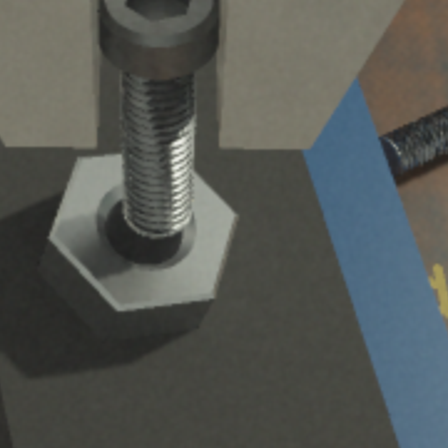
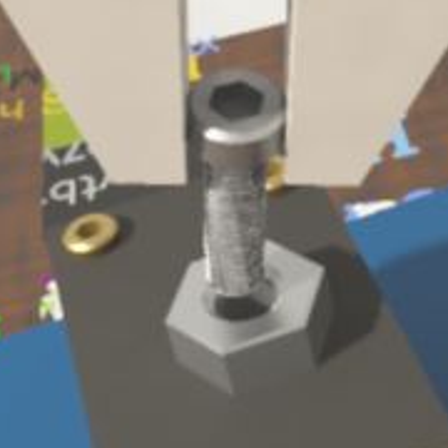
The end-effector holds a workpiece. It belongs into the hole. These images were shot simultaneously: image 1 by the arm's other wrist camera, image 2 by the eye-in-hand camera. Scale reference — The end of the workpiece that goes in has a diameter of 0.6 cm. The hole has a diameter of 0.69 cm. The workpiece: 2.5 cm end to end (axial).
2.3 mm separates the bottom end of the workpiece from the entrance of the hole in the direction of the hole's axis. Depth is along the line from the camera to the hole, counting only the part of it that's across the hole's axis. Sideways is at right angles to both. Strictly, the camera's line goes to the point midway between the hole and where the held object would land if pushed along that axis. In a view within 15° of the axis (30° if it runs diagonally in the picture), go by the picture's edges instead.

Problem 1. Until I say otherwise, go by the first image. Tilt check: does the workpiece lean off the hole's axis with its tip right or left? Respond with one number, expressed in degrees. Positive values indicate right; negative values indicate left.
15.4
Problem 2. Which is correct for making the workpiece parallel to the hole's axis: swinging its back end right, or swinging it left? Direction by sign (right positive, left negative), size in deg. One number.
15.4
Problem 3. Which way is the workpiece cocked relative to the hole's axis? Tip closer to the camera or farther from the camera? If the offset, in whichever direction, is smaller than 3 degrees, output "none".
Closer
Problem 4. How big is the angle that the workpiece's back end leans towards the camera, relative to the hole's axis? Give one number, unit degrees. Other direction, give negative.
-5.4
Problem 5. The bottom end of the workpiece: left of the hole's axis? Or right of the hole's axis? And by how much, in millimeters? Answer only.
0 mm
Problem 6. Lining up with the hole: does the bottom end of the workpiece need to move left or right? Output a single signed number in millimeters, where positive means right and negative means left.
0
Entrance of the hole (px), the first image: (146, 224)
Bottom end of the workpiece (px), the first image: (157, 212)
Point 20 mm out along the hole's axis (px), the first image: (203, 100)
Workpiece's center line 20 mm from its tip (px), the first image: (158, 44)
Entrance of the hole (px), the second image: (243, 291)
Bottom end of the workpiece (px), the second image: (234, 275)
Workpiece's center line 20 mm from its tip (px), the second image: (236, 138)
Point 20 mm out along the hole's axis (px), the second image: (199, 136)
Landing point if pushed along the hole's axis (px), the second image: (239, 291)
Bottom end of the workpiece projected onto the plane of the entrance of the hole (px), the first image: (151, 225)
